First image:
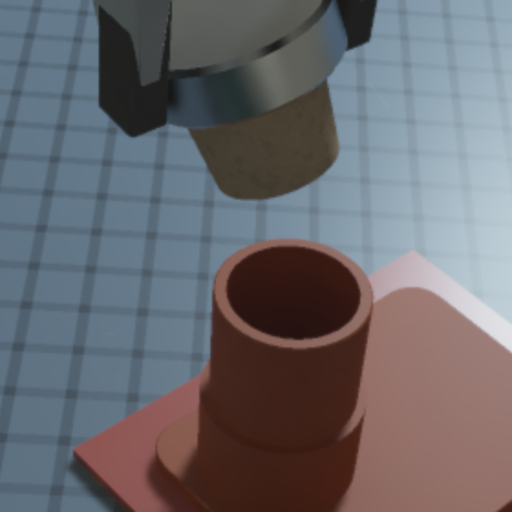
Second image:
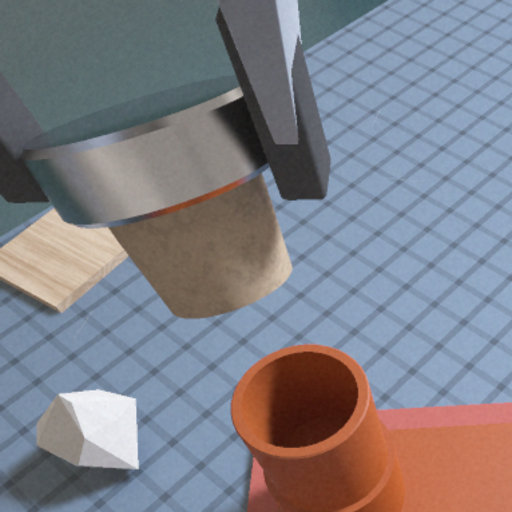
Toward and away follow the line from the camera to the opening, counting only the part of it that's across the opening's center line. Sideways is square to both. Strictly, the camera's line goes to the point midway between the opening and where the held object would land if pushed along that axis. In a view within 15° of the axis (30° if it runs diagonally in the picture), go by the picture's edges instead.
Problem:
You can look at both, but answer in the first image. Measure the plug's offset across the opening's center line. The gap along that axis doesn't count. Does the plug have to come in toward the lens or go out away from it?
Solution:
out
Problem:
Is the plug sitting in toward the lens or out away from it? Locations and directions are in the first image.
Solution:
in
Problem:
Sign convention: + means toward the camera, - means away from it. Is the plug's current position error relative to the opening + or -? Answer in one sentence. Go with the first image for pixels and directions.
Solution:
The error is +.
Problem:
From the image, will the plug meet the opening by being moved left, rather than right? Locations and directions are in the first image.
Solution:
No
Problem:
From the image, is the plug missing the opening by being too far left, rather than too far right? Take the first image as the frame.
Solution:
Yes
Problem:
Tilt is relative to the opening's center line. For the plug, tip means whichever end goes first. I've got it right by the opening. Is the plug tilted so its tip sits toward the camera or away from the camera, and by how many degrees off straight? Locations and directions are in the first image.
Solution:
Tip toward the camera, 7°
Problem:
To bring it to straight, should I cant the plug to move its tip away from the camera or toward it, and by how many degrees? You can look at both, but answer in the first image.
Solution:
Tip away from the camera, 7°
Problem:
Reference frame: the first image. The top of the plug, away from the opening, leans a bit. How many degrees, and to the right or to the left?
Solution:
21° to the left
